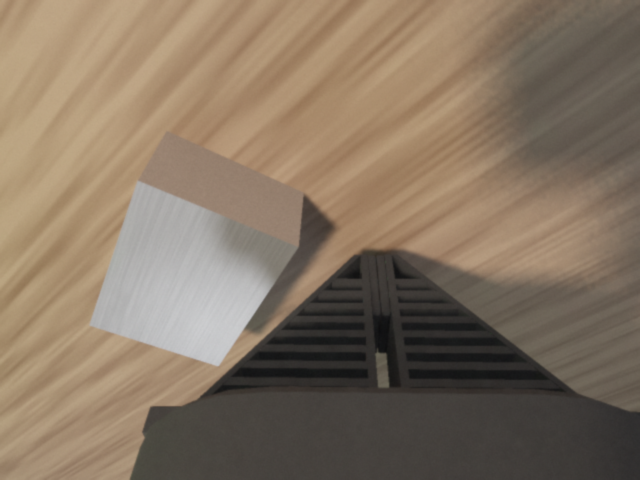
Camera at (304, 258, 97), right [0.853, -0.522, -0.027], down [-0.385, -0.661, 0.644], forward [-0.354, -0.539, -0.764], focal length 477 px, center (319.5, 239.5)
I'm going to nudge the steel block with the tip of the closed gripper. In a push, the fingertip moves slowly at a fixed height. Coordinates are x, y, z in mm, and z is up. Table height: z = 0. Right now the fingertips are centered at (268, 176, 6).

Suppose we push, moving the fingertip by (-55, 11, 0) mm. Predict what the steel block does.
It slides, and turns clockwise by about 35° (seen from above).

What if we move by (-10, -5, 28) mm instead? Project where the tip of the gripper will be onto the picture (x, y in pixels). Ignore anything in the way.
(353, 387)
